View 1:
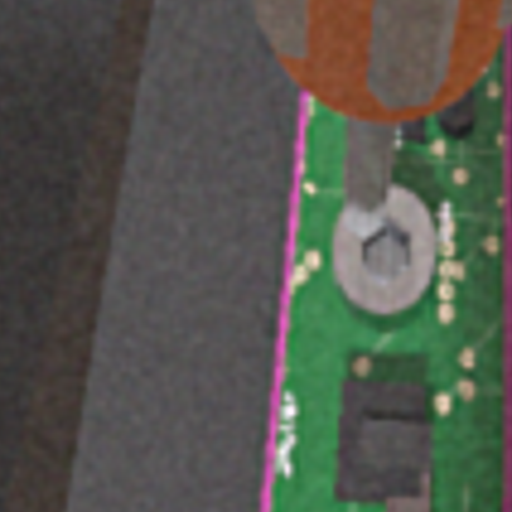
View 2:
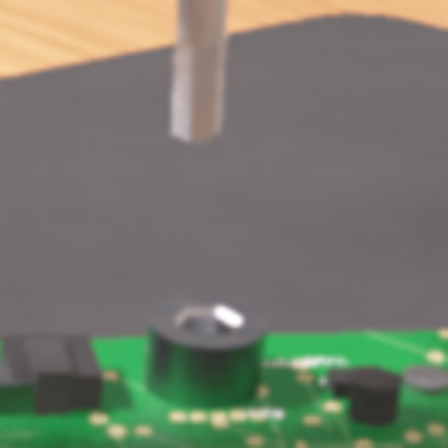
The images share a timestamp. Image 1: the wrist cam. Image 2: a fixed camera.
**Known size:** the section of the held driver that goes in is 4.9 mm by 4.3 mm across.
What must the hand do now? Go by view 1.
Swing the held driver's back end 3° to the left and 4° away from the viewer, pivoting on its tip. Roll it 4° clockwise, as seen from its back end. Move the held driver 2 mm to the right and 2 mm away from the viewer. Then slide it straight in.
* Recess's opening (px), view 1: (384, 247)
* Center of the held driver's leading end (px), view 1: (364, 211)
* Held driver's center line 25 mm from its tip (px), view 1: (370, 134)
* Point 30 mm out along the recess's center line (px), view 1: (379, 144)
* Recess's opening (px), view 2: (207, 321)
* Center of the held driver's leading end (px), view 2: (196, 134)
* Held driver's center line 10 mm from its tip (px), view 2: (200, 36)
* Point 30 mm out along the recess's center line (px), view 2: (236, 31)
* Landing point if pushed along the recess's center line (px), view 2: (179, 314)
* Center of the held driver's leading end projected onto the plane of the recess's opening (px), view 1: (368, 273)
